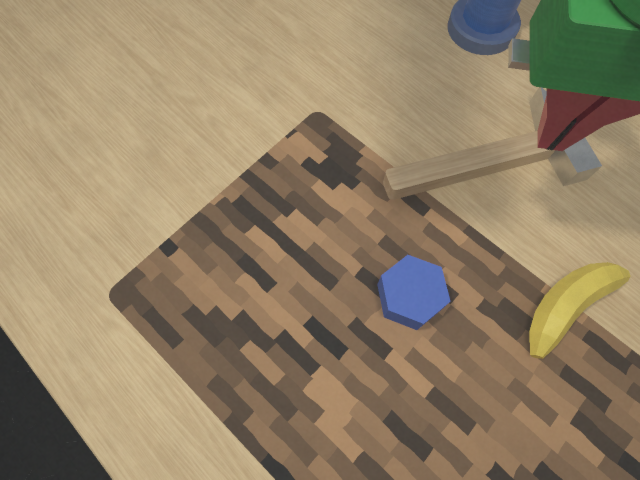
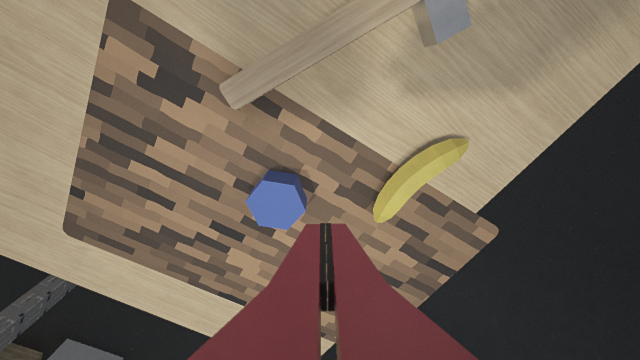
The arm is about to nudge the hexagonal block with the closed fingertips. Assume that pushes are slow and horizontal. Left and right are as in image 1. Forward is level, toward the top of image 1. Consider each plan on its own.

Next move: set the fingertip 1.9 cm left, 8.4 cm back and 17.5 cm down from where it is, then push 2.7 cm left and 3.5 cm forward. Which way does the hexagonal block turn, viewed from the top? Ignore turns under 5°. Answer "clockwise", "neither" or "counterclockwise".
counterclockwise

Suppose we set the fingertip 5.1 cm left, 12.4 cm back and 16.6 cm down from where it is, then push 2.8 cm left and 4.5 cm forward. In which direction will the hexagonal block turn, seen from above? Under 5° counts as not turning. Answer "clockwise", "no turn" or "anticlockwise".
clockwise

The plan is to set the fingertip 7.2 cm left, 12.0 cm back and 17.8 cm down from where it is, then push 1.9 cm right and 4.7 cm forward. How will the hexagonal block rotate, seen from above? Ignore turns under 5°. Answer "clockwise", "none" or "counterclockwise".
counterclockwise

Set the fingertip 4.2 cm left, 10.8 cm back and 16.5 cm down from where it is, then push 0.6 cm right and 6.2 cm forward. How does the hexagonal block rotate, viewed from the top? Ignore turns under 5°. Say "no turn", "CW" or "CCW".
CCW

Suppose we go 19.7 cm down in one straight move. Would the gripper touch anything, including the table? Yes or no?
Yes

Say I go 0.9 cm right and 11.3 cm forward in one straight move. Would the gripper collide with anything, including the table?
No.
